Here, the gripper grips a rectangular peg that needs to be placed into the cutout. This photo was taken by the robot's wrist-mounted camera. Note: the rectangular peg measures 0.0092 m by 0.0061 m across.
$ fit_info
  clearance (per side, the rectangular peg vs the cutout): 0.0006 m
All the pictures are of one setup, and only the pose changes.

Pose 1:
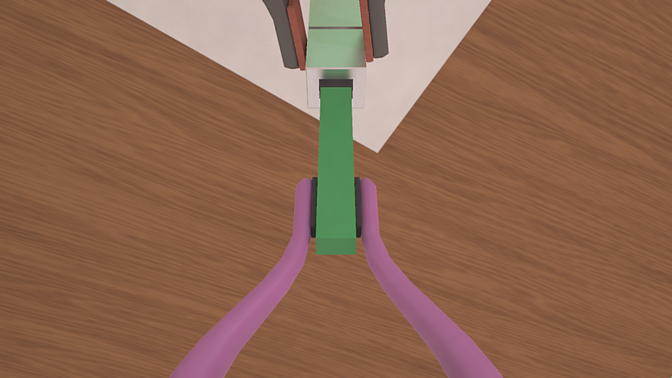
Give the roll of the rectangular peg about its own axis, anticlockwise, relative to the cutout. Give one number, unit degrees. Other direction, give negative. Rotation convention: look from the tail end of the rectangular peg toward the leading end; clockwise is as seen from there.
0
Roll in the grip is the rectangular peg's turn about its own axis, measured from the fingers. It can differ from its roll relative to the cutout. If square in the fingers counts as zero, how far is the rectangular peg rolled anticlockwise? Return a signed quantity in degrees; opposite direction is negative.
0
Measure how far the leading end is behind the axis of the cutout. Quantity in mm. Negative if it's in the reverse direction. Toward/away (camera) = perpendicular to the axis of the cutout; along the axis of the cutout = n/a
0.0
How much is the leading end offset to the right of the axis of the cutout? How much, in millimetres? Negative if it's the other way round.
0.0
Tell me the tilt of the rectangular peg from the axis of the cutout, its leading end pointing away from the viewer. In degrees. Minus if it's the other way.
0
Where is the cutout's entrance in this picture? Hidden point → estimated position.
(335, 89)
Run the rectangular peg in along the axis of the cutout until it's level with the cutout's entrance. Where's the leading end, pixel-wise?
(335, 89)
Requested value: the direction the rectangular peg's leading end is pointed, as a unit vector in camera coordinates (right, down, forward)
[0.00, -0.72, 0.69]

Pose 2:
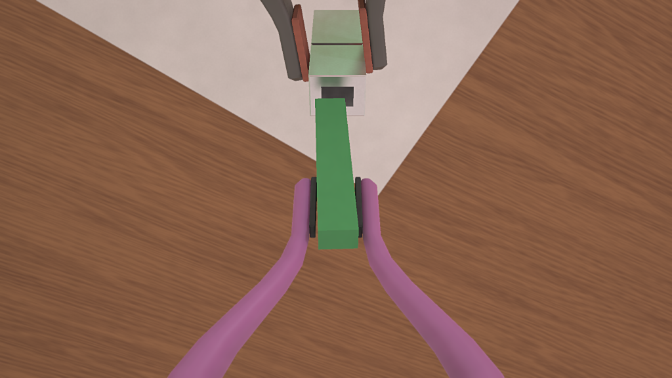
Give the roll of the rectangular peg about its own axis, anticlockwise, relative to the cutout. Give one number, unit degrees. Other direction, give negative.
0
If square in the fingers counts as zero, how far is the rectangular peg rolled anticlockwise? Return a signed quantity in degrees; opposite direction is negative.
0
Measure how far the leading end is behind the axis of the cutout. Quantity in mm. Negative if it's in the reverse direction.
-1.2
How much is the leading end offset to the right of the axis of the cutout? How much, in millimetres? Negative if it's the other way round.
-2.3
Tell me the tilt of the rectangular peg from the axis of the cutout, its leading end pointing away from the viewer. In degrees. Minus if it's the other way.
-1
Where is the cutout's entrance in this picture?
(337, 96)
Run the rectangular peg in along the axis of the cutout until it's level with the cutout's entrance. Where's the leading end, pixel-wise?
(330, 93)
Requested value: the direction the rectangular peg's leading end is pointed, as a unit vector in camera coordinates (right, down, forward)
[-0.04, -0.64, 0.77]

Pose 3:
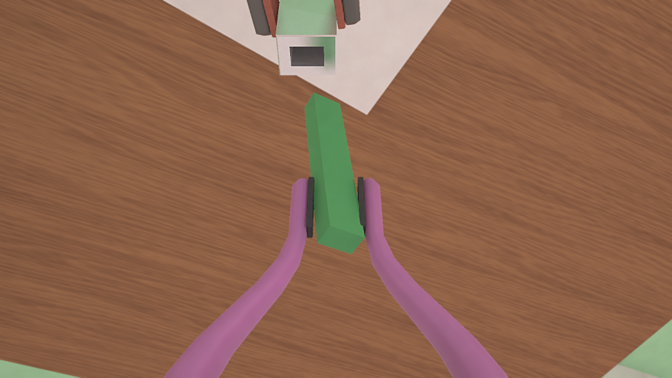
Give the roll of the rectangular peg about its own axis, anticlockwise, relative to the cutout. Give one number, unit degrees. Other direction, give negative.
-30
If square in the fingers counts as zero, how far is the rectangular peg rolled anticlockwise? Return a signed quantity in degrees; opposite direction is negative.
-30
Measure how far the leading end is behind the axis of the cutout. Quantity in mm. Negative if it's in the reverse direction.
9.3
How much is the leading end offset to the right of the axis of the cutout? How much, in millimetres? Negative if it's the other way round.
5.2
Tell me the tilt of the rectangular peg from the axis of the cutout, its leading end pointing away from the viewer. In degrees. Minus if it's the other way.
10
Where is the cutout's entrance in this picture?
(307, 56)
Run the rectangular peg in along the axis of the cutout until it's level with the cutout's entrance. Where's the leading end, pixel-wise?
(322, 81)
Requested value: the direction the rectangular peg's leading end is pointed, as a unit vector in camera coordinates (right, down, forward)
[-0.09, -0.65, 0.76]
